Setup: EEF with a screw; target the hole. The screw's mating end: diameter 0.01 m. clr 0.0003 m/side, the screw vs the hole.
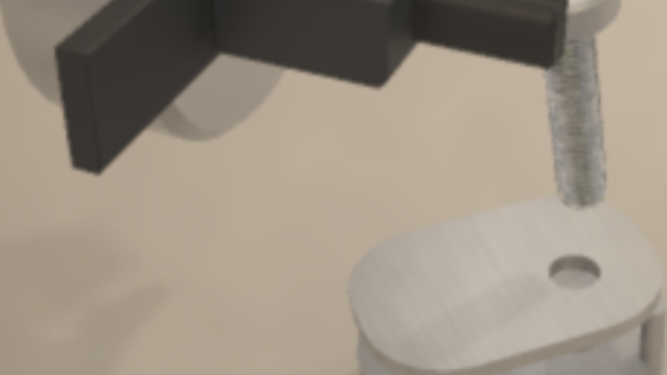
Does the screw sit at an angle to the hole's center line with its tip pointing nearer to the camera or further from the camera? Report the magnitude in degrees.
Further, 9 deg
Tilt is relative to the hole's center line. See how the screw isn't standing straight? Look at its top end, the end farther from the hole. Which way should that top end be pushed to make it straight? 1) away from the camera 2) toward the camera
1
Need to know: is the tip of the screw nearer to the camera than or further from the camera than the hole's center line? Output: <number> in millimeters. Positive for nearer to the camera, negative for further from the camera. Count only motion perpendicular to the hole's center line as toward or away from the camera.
-4
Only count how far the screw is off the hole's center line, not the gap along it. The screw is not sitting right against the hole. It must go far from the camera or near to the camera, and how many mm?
Near to the camera, by 4 mm.
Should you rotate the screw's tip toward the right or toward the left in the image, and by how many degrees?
Toward the left, 4°
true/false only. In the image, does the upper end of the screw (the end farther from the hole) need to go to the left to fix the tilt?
false
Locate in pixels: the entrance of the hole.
(574,271)
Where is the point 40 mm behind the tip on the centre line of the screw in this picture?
(568,36)
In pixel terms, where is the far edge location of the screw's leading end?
(582,174)
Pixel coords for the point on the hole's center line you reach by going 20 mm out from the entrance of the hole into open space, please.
(575,194)
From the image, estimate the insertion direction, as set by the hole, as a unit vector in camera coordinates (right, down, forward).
[-0.02, 0.83, 0.56]
